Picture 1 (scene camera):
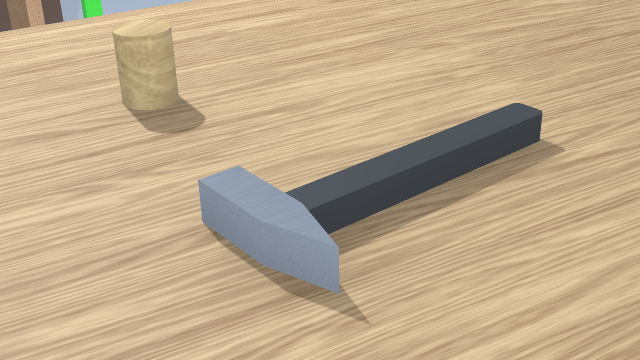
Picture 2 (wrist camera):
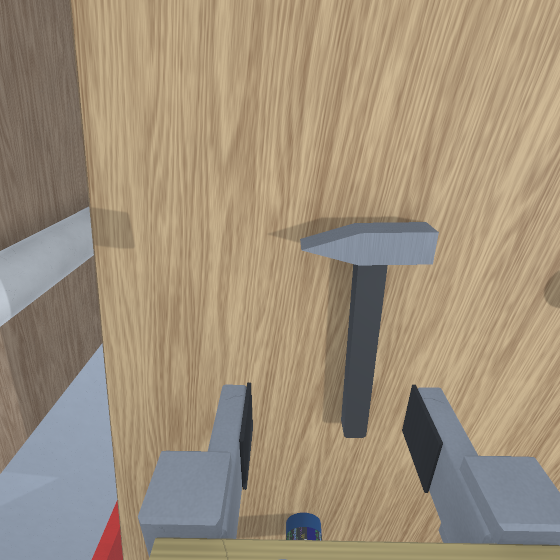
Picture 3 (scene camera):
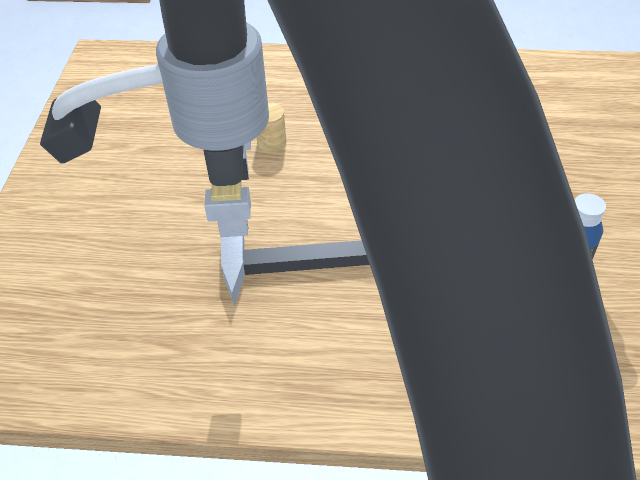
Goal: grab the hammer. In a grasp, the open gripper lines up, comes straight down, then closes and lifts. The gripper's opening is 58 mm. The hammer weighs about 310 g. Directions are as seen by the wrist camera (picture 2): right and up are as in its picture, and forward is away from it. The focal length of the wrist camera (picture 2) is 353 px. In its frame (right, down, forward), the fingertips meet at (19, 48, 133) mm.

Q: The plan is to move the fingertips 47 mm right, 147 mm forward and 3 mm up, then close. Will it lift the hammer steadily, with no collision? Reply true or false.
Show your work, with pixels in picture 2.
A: Open fingertips: (326, 335) and (399, 336)
Their height above the table: 6 mm
Way in: clear.
The fingers overlap it by 10 mm from their tips.
Width at the pads: 20 mm
Once gripped, the pads press on it head-on.
Weight: about 310 g
Center of mass: (375, 258), 68 mm horizontally from the middle of where it's gripped
The pads can hold that.
Answer: true

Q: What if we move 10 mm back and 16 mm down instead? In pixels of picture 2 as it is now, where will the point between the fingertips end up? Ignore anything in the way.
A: (333, 463)

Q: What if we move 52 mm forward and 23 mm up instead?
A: (315, 326)

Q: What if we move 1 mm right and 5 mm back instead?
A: (334, 412)

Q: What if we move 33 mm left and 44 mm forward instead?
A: (250, 375)
